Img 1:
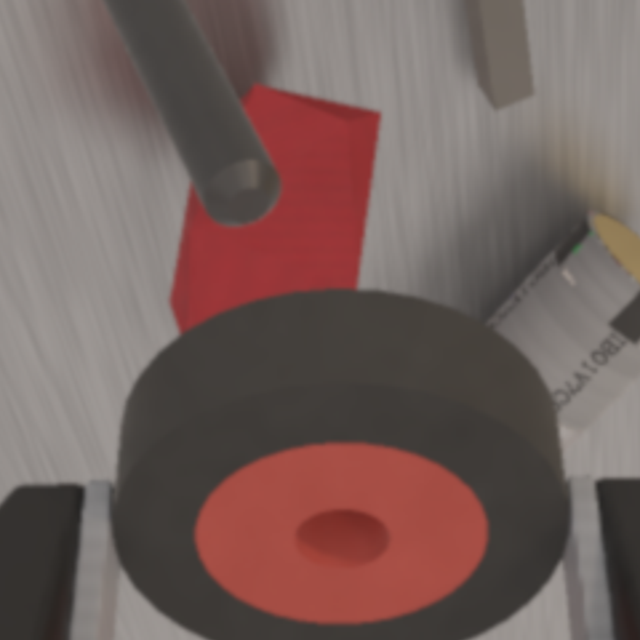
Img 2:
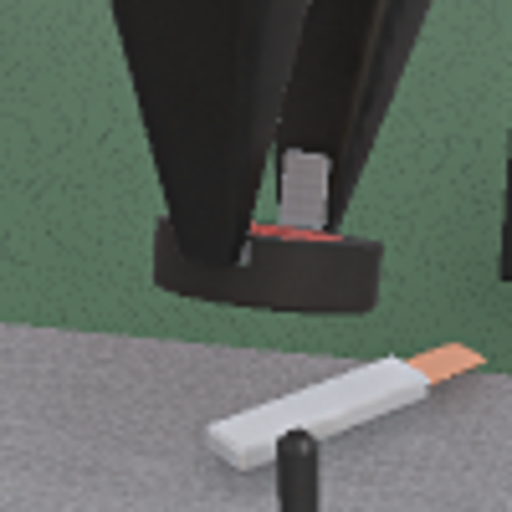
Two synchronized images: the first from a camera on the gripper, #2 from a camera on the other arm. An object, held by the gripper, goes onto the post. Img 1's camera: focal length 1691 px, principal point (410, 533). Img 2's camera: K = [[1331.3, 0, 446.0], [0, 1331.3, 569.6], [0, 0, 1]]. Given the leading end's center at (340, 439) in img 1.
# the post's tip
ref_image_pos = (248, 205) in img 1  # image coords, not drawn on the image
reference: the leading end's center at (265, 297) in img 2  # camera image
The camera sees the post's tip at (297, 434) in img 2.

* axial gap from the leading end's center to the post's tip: 21.3 mm
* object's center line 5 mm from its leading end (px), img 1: (341, 492)
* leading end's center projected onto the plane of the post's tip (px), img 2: (269, 428)

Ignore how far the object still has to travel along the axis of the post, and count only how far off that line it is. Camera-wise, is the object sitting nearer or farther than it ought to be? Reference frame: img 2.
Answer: farther

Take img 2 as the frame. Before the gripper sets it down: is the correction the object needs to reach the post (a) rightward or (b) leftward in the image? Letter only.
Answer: a

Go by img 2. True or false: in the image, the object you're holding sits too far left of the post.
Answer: True
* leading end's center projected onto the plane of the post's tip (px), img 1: (246, 250)
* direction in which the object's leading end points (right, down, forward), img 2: [-0.13, 0.95, 0.29]

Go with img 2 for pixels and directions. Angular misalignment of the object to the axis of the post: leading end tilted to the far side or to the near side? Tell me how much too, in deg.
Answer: near side, 19°

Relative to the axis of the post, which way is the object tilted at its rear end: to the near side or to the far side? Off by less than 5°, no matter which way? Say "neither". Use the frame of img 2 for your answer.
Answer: far side
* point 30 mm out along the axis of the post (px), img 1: (392, 484)
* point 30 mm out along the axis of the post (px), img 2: (294, 244)

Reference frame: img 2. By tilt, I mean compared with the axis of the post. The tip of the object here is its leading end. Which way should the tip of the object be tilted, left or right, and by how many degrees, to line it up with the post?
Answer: Right, 7 degrees

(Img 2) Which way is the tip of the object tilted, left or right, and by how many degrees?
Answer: Left, 7 degrees
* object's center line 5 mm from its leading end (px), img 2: (268, 261)
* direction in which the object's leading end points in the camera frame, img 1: [-0.04, -0.79, 0.62]
